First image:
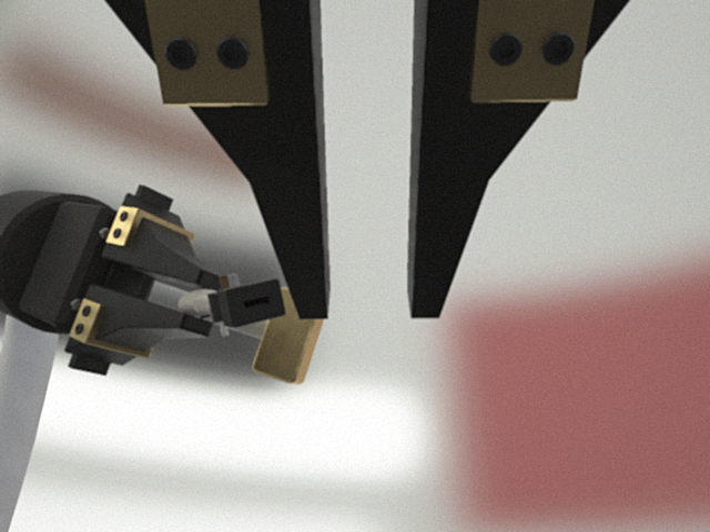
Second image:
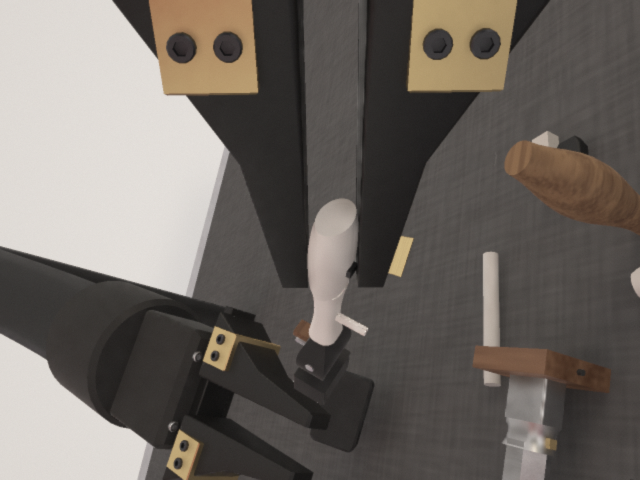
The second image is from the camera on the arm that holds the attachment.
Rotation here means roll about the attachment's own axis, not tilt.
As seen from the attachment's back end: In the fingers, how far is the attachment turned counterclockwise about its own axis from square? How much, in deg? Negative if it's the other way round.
-31

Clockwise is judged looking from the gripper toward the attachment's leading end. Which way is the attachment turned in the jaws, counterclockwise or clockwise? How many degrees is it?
Clockwise, 31 degrees

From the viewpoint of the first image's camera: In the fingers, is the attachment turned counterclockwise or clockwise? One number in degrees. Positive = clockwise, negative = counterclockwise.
-31
